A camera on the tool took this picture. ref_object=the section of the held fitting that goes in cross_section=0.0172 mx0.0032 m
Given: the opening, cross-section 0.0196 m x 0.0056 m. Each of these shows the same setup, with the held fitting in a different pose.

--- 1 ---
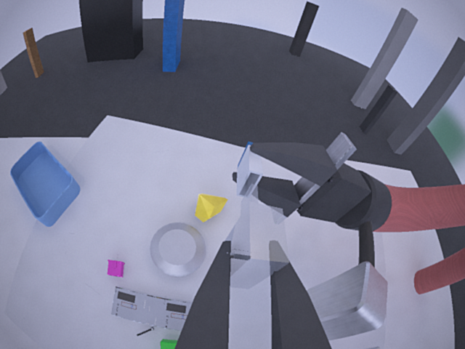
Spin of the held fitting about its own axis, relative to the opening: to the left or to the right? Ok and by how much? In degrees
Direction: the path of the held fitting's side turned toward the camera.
0°

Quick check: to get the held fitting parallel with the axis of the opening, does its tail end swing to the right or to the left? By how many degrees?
0°

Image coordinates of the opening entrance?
(249, 185)

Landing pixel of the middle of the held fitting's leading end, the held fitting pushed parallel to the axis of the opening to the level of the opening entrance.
(248, 185)

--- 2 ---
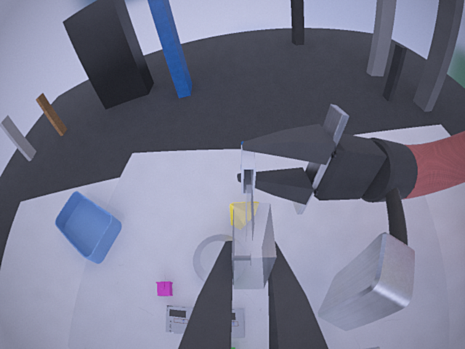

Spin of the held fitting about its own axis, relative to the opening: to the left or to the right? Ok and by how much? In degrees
0°

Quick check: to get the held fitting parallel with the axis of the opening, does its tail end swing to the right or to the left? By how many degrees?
0°

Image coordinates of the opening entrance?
(248, 182)

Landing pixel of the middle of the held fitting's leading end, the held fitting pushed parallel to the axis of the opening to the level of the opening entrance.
(248, 182)

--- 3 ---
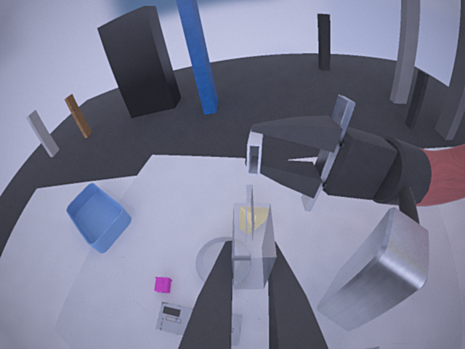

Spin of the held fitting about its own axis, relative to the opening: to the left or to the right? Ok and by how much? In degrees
0°

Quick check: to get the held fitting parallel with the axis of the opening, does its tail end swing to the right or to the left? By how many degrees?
8° left

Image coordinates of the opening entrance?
(253, 160)

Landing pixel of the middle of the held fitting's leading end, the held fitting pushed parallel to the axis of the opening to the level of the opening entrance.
(251, 175)

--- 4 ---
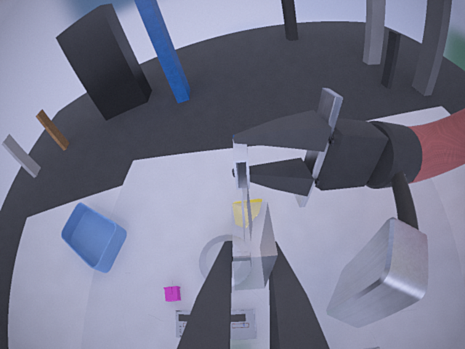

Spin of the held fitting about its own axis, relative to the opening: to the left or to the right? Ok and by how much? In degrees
5° right

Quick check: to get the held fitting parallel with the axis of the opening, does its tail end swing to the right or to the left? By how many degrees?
2° left

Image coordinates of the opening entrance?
(242, 175)

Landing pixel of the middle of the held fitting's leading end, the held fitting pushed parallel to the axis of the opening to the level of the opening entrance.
(243, 184)

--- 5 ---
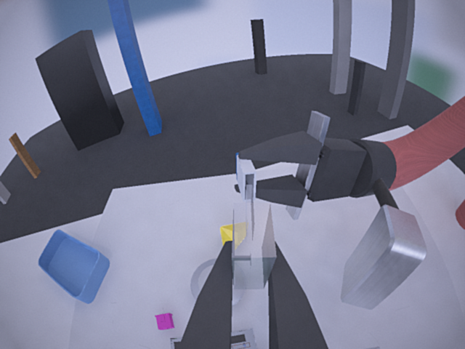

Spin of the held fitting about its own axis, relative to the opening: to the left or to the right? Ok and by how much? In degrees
0°

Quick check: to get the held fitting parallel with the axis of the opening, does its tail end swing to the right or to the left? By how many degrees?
12° right

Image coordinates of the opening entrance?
(249, 187)

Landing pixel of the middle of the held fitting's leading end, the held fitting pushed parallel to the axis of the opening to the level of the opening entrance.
(244, 182)

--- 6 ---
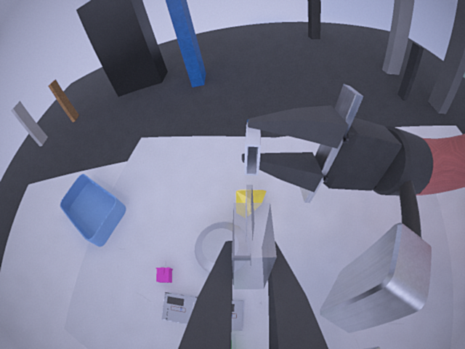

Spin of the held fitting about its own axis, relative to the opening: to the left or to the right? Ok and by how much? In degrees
0°

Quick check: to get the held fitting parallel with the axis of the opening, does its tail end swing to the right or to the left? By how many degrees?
4° left

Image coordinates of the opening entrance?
(252, 160)

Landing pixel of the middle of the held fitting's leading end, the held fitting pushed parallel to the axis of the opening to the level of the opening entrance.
(249, 179)

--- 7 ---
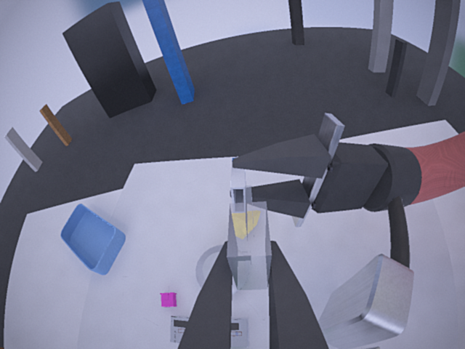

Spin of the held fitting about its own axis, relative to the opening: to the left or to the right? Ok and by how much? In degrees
2° left

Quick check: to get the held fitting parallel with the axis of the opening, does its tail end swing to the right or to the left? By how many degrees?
0°

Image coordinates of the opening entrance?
(239, 201)

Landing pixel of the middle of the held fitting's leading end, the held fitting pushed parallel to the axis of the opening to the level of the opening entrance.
(248, 195)

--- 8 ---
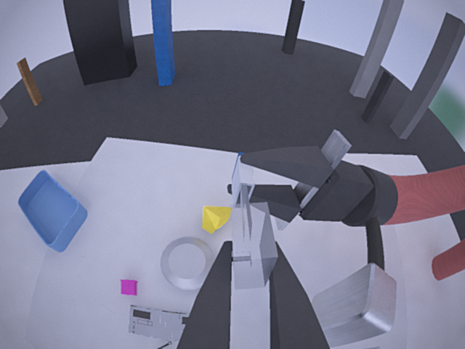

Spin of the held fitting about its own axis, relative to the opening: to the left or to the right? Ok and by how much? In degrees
12° left

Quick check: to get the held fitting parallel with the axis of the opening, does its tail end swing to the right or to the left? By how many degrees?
2° left

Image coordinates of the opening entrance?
(242, 197)

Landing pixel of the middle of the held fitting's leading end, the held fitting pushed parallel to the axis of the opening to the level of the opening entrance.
(243, 193)
